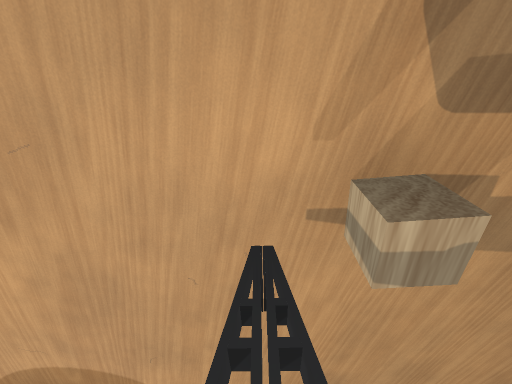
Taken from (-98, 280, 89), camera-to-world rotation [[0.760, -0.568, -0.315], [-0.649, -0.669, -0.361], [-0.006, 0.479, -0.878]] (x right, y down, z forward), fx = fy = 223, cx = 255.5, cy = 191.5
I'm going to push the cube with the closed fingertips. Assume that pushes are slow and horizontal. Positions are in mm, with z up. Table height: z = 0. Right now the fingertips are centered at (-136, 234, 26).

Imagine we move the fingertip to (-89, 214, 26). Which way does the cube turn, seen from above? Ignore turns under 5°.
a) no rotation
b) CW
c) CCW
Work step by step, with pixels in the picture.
The push goes from (262, 251) to (404, 219).
In the picture, it goes mostly right.
The center of mass is at (400, 228). Projected to the push's height, it's at (416, 246).
The push's line passes above the center of mass.
Pushing right, above the center of mass, turns it clockwise.
Answer: b

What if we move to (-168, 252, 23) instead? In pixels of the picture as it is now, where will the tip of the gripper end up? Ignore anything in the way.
(171, 257)

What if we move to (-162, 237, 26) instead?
(208, 279)

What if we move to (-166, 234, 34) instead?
(201, 304)

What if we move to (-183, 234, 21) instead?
(182, 292)
